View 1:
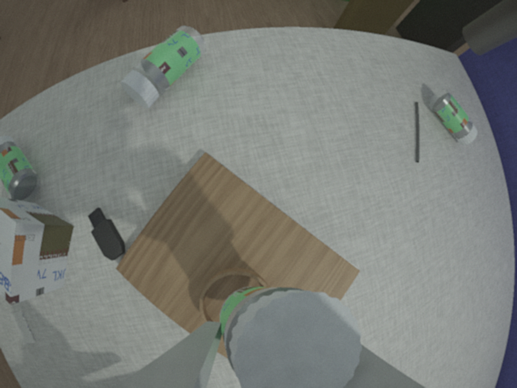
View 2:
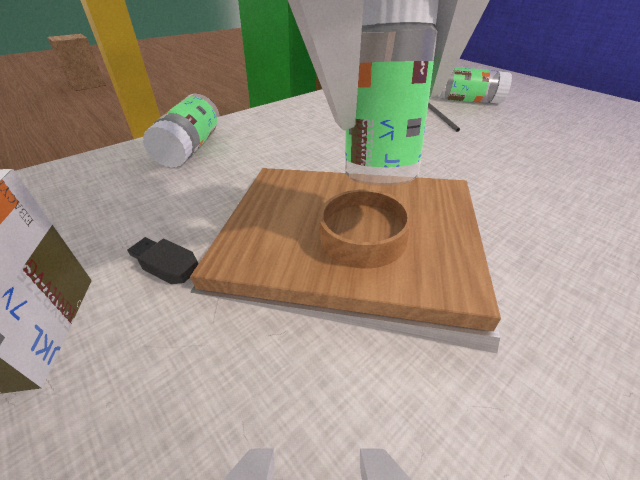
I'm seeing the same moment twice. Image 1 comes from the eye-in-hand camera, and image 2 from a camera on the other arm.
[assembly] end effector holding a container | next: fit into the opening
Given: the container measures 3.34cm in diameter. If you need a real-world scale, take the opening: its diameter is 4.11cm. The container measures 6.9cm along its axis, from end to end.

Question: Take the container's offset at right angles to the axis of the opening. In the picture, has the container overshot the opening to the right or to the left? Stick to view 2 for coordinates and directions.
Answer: It has overshot to the right.
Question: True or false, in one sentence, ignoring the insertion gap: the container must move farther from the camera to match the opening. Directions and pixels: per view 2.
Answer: False, it must not move farther from the camera.
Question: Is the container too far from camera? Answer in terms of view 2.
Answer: Yes
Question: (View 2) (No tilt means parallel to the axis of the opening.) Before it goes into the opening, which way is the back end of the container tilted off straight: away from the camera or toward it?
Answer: The back end is tilted 14° away from the camera.
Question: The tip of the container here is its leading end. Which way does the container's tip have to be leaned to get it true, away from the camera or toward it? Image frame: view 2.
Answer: Away
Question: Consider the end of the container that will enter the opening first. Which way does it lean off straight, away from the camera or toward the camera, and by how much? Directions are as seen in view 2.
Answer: Toward the camera, 14°
